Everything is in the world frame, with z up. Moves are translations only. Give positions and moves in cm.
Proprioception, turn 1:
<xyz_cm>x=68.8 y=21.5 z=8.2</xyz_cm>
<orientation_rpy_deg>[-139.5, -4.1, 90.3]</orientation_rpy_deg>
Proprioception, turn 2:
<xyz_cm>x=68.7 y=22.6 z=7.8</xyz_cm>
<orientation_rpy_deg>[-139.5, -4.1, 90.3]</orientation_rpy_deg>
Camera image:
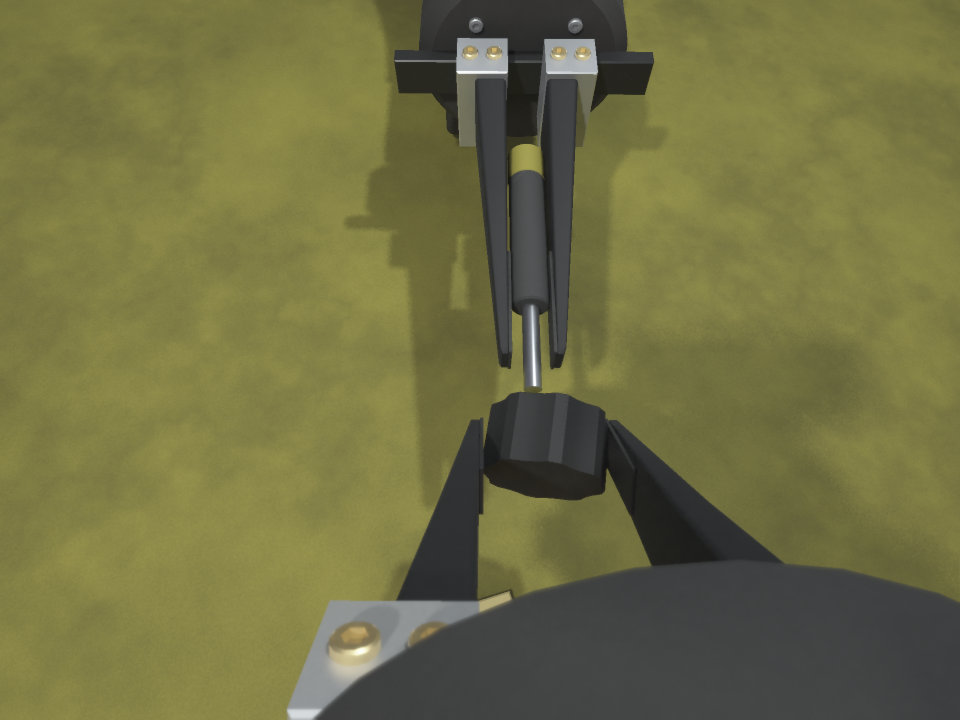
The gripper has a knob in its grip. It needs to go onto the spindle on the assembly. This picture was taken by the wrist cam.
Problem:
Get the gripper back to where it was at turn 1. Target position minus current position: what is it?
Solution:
x=0.1 y=-1.1 z=0.4
